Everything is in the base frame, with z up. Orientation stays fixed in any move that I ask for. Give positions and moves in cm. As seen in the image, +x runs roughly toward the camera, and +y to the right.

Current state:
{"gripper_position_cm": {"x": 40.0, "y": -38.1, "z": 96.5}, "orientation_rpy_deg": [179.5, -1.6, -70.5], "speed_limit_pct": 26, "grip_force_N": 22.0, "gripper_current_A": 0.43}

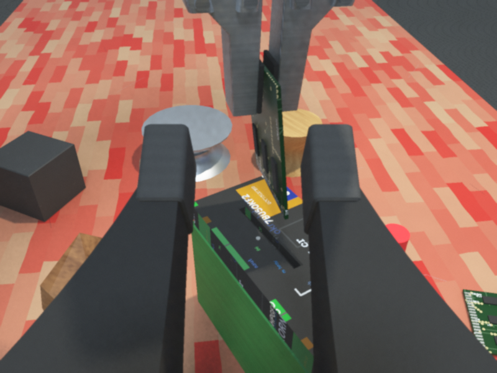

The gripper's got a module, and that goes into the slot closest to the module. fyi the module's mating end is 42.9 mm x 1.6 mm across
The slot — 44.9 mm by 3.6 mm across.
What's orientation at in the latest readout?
[179.5, -1.6, -70.5]
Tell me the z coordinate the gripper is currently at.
96.5 cm
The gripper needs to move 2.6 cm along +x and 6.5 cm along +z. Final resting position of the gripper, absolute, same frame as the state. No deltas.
{"x": 42.6, "y": -38.1, "z": 103.0}
